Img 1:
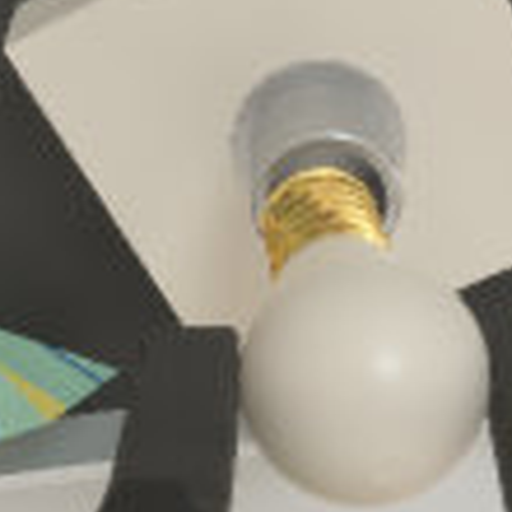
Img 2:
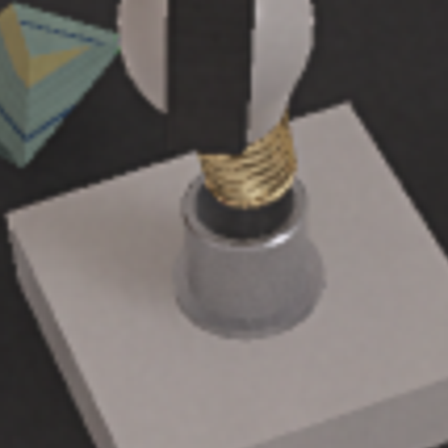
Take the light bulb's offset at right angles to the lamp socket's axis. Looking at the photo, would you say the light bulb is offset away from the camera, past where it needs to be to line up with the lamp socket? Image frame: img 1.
No

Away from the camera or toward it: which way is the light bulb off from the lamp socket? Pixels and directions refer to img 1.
toward

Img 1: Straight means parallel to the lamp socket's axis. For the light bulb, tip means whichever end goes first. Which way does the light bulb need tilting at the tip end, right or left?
Right

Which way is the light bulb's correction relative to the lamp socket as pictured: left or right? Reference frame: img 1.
Right

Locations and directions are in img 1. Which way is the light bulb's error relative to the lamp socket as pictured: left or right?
Left

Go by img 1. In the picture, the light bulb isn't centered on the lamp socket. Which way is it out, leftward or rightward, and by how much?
Leftward, 1.1 mm

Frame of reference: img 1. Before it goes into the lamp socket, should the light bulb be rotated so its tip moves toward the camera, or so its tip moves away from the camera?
It should be rotated so its tip moves away from the camera.

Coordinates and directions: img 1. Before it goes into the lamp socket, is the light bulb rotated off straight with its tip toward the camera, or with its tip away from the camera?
It's rotated with its tip toward the camera.
